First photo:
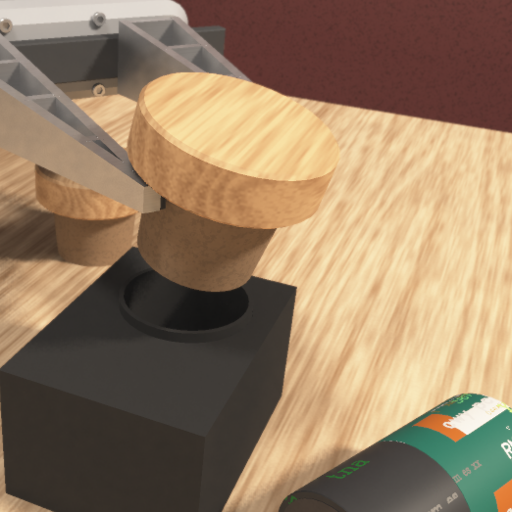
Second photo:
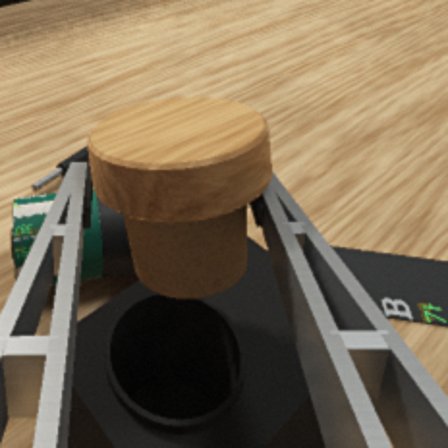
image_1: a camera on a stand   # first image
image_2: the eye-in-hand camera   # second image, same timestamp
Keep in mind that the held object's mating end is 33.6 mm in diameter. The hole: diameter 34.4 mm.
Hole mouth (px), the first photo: (186, 296)
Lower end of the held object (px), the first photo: (195, 252)
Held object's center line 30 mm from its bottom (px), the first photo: (230, 150)
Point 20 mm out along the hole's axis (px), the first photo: (190, 231)
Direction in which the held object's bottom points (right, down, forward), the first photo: [-0.24, 0.78, 0.57]
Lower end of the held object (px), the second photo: (190, 260)
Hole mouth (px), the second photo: (174, 349)
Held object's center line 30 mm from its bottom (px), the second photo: (179, 154)
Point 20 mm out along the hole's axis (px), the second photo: (177, 292)
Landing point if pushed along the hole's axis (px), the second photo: (187, 313)
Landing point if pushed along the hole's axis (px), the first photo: (190, 318)

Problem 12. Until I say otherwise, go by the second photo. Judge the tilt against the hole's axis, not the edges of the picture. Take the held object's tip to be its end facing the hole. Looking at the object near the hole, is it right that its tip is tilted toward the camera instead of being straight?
Yes

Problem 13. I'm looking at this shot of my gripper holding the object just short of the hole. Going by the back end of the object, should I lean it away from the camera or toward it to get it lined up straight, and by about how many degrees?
Toward the camera, 12°

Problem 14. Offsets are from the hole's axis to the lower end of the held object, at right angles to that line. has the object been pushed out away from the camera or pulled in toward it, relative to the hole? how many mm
pushed out away from the camera, 11 mm

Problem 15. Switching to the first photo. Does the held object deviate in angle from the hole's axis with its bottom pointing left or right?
Left

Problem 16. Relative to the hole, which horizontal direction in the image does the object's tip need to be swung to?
Right
